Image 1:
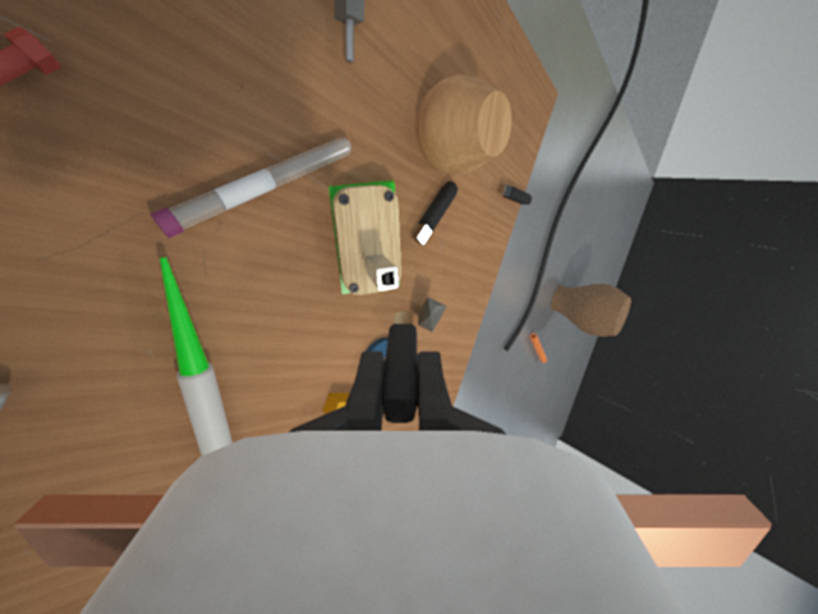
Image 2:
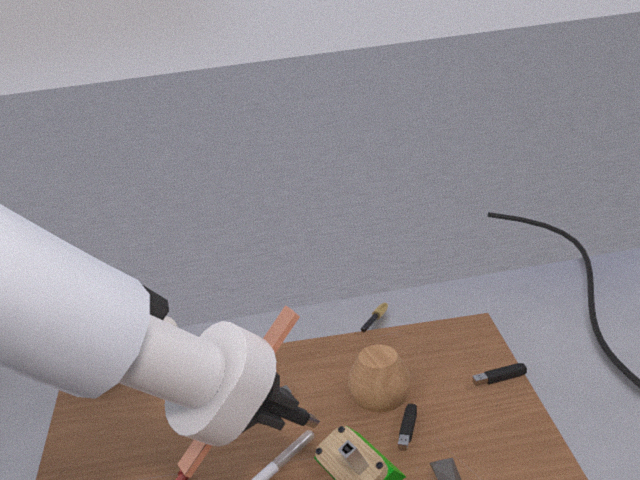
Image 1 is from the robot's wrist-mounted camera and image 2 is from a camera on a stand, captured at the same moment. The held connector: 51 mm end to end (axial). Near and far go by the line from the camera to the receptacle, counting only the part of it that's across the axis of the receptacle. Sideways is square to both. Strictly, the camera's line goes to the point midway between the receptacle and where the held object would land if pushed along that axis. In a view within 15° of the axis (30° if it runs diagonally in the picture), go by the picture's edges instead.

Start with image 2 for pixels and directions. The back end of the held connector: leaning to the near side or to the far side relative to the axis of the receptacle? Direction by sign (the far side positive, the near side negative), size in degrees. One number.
-3
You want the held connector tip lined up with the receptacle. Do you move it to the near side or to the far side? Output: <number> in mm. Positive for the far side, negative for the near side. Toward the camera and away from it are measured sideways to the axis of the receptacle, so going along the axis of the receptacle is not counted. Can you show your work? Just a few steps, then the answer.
Image 2: tip at (314, 422), receptacle at (347, 448)
Image 1: tip at (403, 320), receptacle at (387, 278)
Let g be the gap along the axis, d the offset away from image 2's camera, and s the offset to the right in image 2
s ≈ -7.5 mm
In image 2 it looks 29.1 mm out along the axis: 0.62 g + 0.78 d + 0.01 s = 29.1
In image 1 it looks 16.7 mm out along the axis: 0.43 g - 0.67 d + 0.61 s = 16.7
Solving: g = 48.1 mm, d = -0.9 mm
=> 0.9
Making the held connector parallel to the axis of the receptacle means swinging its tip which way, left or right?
Left
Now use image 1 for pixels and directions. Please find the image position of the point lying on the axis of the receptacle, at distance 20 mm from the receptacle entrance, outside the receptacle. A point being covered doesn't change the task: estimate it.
(399, 292)
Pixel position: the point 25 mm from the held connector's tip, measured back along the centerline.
(402, 355)
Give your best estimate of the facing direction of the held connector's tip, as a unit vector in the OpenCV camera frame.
[0.00, -0.43, 0.90]
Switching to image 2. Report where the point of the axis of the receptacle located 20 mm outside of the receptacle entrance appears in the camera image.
(337, 435)
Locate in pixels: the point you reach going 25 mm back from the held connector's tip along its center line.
(292, 413)
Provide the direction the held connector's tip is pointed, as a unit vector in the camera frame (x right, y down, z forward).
[0.63, 0.42, 0.66]
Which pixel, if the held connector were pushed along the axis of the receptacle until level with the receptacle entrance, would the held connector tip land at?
(340, 455)
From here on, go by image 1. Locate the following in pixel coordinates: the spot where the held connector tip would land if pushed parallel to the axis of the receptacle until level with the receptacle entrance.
(374, 281)
